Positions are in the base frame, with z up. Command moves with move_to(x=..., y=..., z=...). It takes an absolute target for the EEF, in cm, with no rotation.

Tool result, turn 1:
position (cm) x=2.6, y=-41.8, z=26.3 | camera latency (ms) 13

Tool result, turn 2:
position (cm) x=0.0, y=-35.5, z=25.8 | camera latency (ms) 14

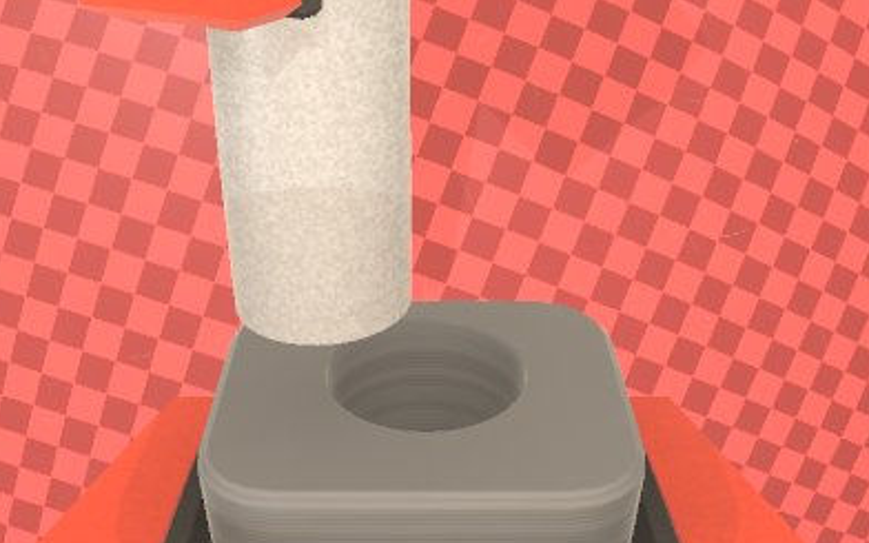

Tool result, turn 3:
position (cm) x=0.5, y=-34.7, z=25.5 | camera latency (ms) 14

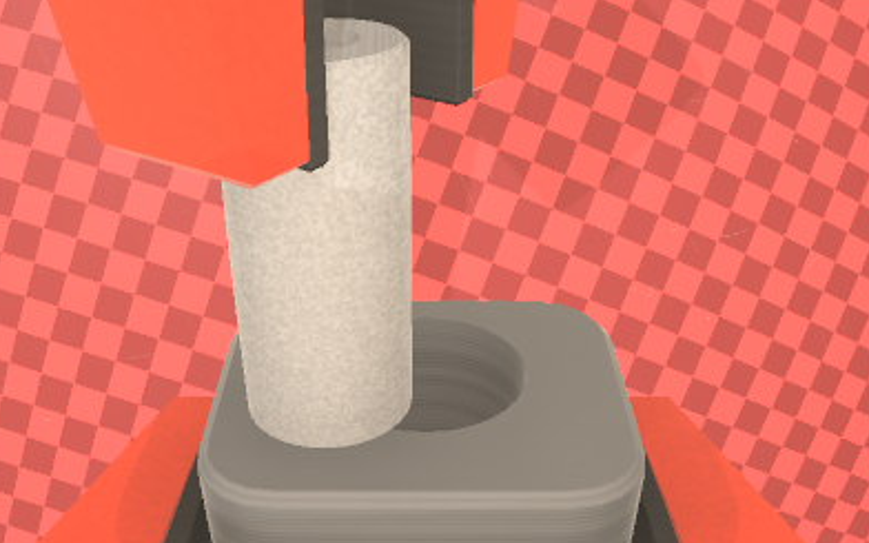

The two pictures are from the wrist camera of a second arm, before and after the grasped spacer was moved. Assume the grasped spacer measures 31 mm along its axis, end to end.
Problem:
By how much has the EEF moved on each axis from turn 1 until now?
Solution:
x=-2.1, y=7.1, z=-0.8

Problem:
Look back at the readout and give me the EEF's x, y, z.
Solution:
x=0.5, y=-34.7, z=25.5

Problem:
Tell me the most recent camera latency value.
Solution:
14 ms
